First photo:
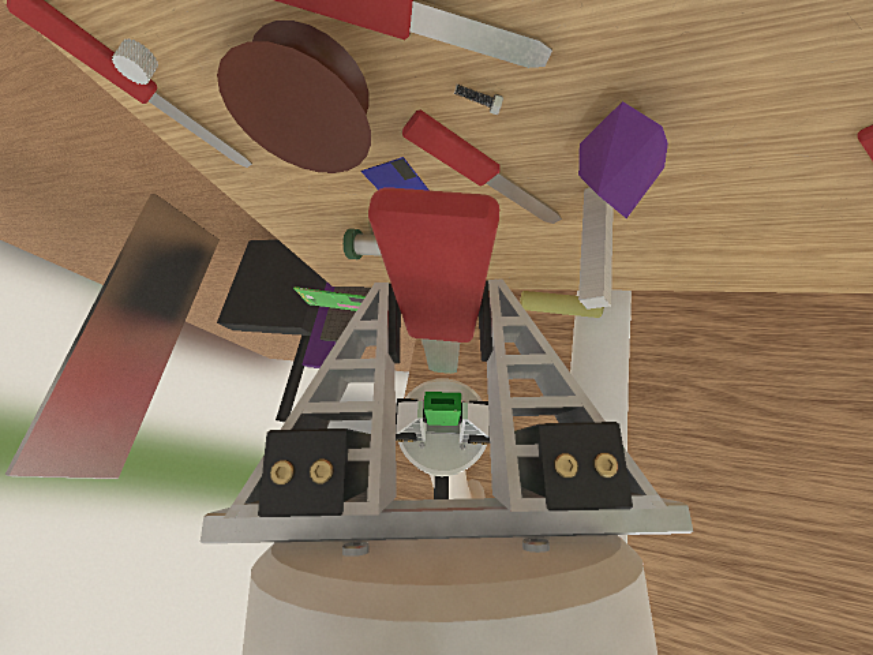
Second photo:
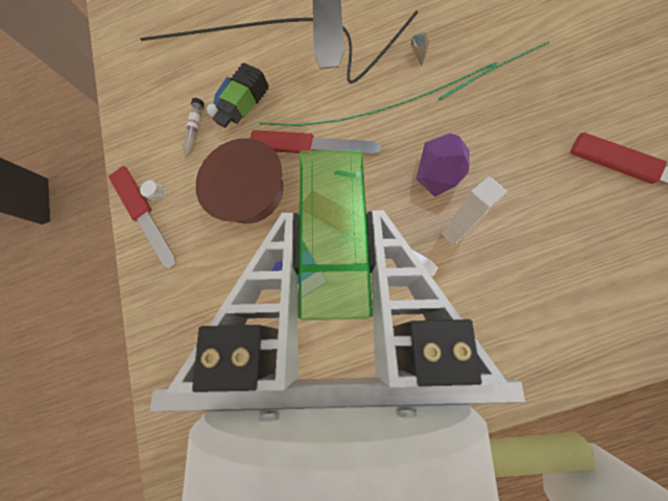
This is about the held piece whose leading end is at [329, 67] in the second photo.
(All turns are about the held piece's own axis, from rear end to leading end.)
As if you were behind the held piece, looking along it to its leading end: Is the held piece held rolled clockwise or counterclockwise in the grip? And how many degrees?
clockwise, 7 degrees
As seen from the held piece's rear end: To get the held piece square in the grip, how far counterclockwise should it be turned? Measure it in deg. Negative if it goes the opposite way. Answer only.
7
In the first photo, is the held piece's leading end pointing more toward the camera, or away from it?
away
